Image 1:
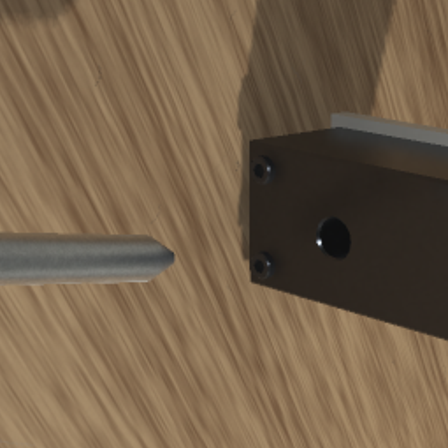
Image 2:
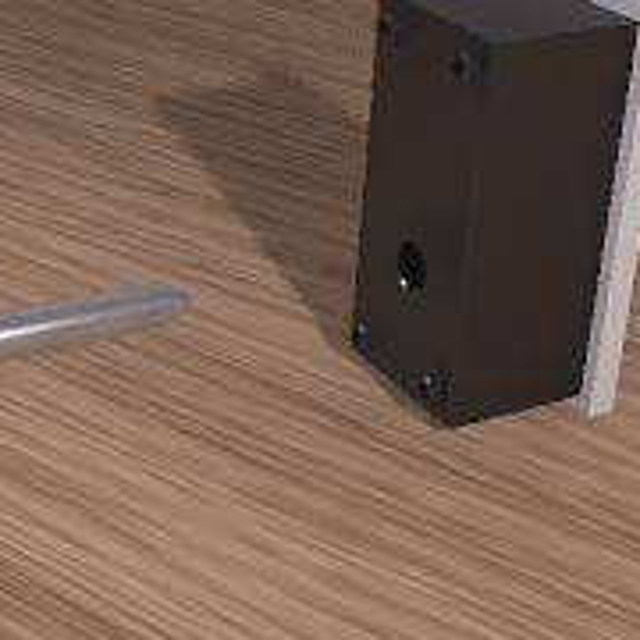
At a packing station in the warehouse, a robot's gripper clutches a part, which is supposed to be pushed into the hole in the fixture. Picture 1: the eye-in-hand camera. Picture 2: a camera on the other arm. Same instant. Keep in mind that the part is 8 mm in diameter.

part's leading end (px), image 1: [170, 258]
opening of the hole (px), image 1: [333, 238]
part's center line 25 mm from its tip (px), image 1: [27, 258]
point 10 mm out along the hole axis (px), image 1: [299, 248]
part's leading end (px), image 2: [189, 298]
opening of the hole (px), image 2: [409, 265]
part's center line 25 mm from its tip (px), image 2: [43, 327]
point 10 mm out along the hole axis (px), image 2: [361, 276]
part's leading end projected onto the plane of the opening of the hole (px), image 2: [394, 256]
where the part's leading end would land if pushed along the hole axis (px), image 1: [333, 216]
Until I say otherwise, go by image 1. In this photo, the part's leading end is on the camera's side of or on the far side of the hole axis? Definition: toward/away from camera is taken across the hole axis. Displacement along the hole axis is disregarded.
camera's side
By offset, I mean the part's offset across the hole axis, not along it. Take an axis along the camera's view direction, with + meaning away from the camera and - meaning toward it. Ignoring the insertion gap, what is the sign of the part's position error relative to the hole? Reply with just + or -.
-
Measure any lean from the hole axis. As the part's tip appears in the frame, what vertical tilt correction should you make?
Tip tilted up
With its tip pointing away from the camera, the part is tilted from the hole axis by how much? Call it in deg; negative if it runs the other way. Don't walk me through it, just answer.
-1
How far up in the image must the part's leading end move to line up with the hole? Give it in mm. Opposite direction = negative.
-4
